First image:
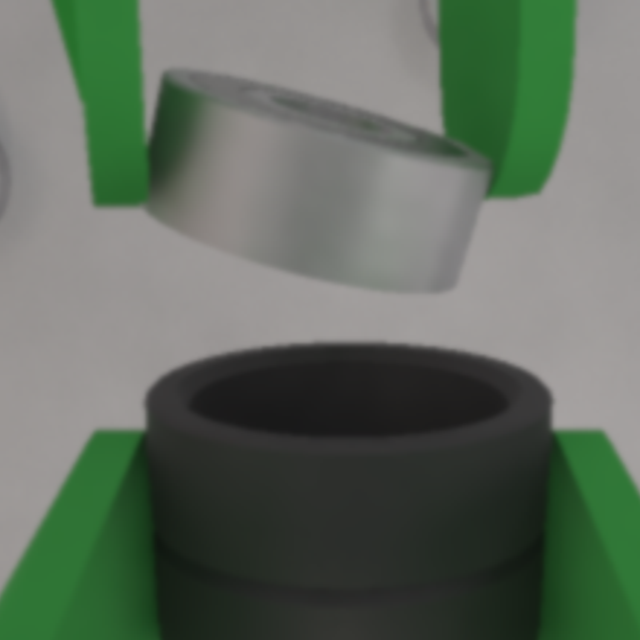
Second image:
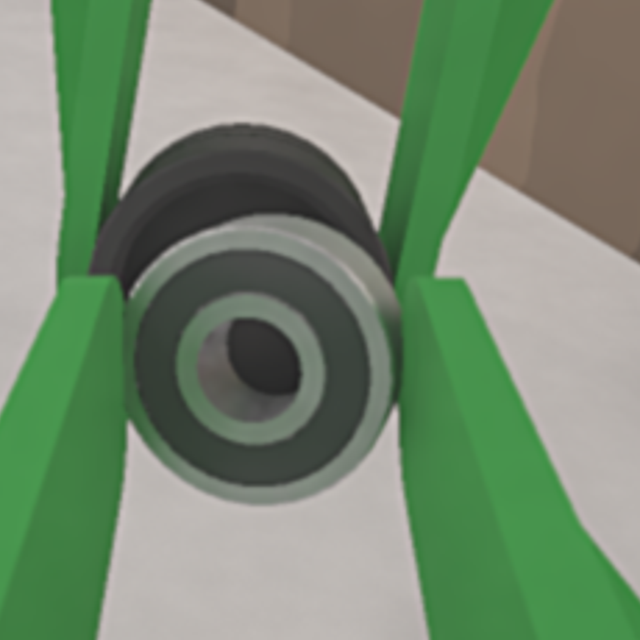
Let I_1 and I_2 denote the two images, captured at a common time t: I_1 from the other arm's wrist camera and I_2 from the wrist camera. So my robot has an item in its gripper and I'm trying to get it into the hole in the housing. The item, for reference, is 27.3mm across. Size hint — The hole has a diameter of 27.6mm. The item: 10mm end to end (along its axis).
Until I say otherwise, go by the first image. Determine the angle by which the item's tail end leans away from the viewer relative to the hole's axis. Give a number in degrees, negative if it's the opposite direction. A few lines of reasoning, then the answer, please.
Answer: If it were straight, the item would be seen about 82° from end-on
It's seen about 79° from end-on
Its tail end leans 82 - 79 = 3° toward the viewer, so its leading end points away from the viewer
=> -3

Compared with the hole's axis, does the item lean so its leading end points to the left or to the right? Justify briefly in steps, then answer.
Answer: Leading end at (300,237)
10 mm back along its center line: (330,116)
If it were straight, that would be at (298,111)
The difference has a component of 32.4 px to the right
At about 12.47 px/mm, that's 32.4 / 12.47 = 2.6 mm
Its tail end leans asin(2.6 / 10) = 15° that way, so its leading end points to the left
=> left
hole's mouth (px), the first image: (348,385)
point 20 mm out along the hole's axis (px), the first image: (348,147)
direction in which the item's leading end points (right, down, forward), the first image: [-0.26, 0.89, 0.36]
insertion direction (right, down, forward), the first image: [0.00, 0.95, 0.33]
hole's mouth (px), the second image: (238,303)
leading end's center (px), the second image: (274,347)
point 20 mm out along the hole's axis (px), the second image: (234,362)
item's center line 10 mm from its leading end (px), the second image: (249,370)
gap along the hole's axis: 12.8 mm
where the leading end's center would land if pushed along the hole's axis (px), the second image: (273,311)
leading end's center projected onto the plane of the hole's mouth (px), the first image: (302,385)

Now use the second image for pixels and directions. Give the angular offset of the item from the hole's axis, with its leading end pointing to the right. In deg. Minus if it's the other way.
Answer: 14

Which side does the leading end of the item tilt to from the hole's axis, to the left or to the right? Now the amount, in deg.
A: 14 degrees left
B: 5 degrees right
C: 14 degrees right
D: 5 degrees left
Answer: C
